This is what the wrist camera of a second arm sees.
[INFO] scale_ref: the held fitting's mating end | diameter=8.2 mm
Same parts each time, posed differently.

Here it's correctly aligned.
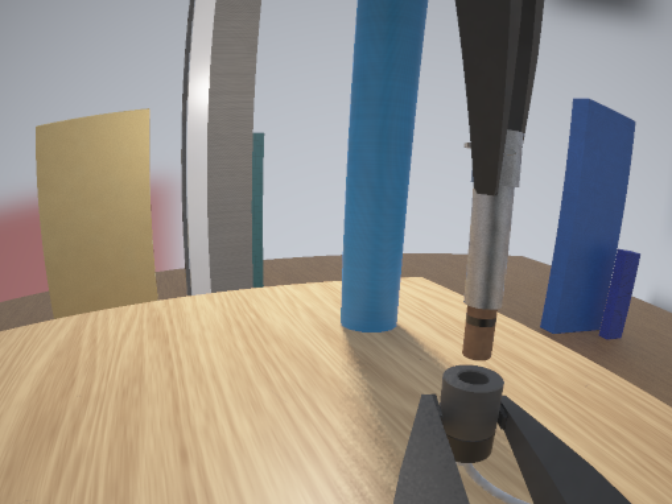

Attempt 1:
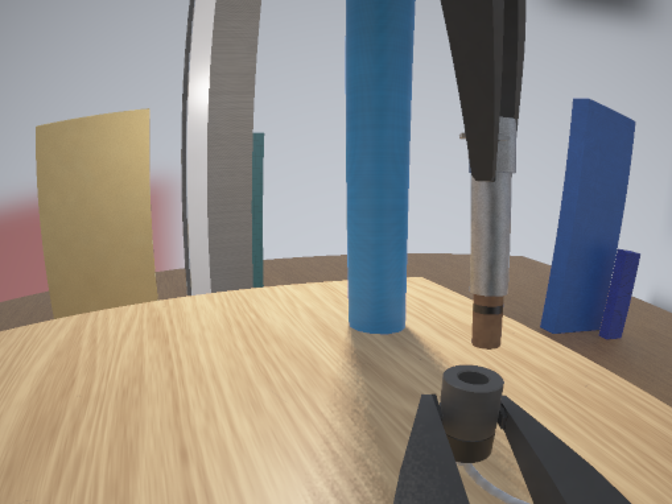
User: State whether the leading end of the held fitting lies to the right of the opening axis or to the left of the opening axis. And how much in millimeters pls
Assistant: 2.2 mm right

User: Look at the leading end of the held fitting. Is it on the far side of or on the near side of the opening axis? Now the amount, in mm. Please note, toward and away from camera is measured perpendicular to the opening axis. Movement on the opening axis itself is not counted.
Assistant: 1.2 mm to the far side

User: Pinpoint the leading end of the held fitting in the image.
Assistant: (486, 344)

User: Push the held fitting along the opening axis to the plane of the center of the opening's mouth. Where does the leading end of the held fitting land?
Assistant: (481, 376)
